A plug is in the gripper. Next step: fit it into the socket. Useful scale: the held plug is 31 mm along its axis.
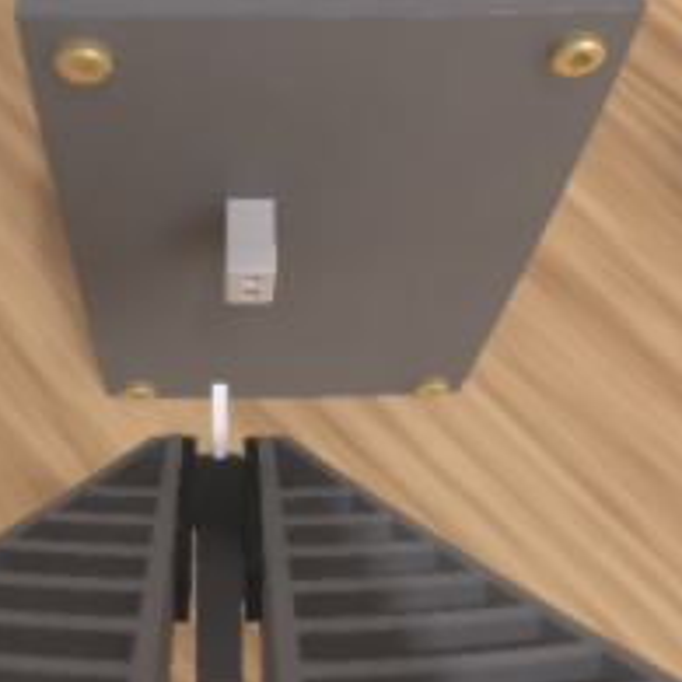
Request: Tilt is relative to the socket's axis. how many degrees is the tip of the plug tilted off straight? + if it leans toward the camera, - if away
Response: +20°
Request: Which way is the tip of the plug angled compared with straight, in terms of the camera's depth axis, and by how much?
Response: Toward the camera, 20°
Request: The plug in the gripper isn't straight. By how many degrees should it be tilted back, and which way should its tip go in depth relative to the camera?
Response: 20°, tip away from the camera
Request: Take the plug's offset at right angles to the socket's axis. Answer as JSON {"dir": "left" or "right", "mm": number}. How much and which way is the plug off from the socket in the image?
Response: {"dir": "left", "mm": 3.1}
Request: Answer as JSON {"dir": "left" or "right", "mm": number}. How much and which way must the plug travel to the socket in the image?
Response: {"dir": "right", "mm": 3.1}
